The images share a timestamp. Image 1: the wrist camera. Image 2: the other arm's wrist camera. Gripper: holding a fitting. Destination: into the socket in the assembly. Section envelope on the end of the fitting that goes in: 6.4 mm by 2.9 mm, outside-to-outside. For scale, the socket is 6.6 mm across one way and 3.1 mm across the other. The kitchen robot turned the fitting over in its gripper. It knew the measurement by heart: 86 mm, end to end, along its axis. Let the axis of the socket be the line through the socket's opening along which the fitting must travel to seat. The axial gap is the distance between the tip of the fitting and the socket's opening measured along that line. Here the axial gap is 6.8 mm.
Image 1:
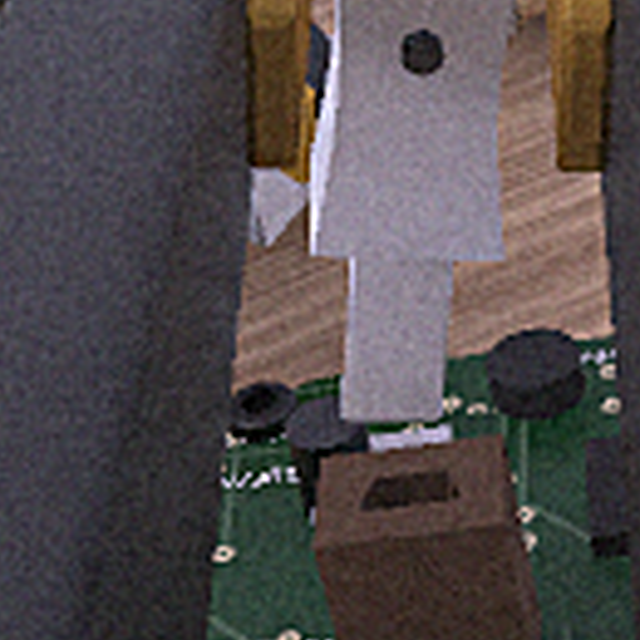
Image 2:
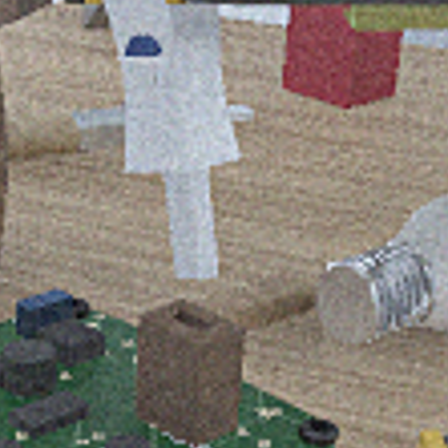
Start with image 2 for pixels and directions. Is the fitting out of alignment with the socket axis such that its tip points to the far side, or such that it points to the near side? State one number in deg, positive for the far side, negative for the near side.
-9.6

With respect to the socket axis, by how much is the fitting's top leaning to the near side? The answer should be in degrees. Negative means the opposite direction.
-9.6

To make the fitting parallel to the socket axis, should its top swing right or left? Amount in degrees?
10.0 degrees right

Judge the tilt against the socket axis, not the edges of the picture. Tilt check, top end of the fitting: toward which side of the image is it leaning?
Left
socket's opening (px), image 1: (410, 489)
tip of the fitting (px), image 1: (390, 407)
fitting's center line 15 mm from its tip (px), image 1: (404, 210)
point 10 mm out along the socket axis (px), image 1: (381, 366)
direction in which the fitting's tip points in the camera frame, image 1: [-0.06, 0.89, 0.45]
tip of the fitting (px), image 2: (195, 275)
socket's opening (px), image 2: (191, 321)
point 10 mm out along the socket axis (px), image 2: (196, 254)
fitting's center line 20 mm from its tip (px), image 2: (178, 126)
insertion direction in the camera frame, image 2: [-0.06, 0.85, 0.53]
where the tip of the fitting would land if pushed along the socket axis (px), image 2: (192, 321)
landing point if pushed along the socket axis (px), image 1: (410, 490)

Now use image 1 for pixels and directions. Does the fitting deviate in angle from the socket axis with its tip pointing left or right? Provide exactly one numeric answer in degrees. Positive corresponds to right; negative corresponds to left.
-13.6

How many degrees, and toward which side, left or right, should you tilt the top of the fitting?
13.6 degrees, left
